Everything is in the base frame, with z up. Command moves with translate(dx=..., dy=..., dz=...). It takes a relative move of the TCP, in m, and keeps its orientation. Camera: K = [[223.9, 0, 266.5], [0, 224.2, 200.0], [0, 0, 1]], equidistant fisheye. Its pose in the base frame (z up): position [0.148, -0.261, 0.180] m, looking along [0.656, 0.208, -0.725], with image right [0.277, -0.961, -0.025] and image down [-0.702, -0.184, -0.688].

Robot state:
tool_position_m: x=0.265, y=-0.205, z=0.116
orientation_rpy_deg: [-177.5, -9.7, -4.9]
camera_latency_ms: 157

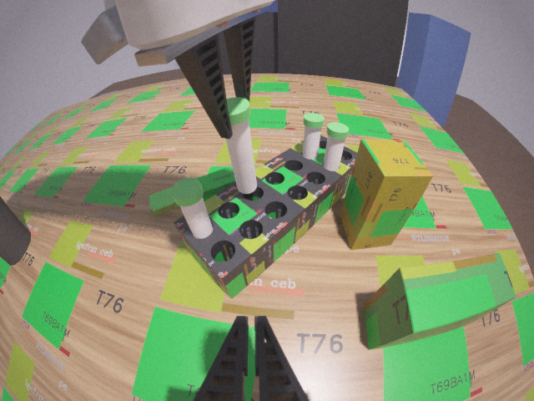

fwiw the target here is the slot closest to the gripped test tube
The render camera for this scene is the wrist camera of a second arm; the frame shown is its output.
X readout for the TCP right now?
0.265 m
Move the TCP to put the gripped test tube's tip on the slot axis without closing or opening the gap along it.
translate(dx=0.002, dy=-0.004, dz=0.000)
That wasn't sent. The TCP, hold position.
translate(dx=0.000, dy=0.000, dz=0.000)
